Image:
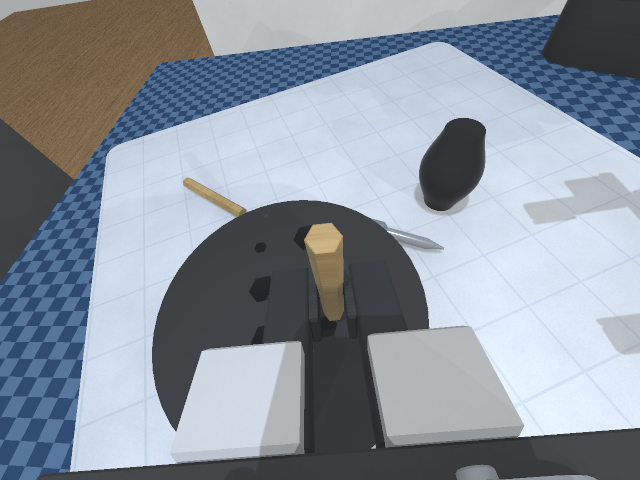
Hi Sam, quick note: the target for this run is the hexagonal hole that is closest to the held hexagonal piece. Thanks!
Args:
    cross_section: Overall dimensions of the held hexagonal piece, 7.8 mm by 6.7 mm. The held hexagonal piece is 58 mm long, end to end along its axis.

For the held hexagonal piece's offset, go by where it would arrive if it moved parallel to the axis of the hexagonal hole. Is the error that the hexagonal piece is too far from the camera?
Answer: Yes
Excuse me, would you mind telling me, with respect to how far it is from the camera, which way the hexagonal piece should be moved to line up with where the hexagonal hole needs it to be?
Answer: Nearer the camera
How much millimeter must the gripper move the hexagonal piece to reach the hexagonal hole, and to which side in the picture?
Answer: 4 mm to the left
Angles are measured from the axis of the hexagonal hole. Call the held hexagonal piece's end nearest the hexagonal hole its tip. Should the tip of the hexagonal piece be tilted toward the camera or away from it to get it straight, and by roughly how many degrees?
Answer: Toward the camera, 4°
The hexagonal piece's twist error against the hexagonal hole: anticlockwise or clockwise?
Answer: The twist error is clockwise.
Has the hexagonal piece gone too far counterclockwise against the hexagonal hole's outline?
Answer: No
